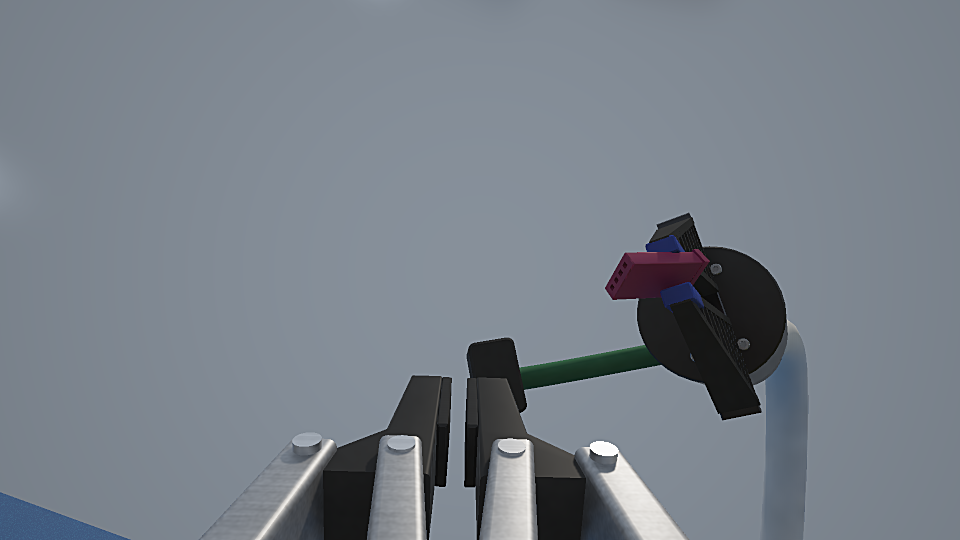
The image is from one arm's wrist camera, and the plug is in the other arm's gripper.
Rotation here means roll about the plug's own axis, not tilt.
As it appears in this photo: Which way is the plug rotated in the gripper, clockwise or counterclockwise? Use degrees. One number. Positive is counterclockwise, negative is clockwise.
25
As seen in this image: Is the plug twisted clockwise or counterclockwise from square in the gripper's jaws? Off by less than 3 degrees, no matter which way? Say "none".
Counterclockwise
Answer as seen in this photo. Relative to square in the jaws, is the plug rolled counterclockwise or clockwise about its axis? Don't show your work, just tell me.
Counterclockwise
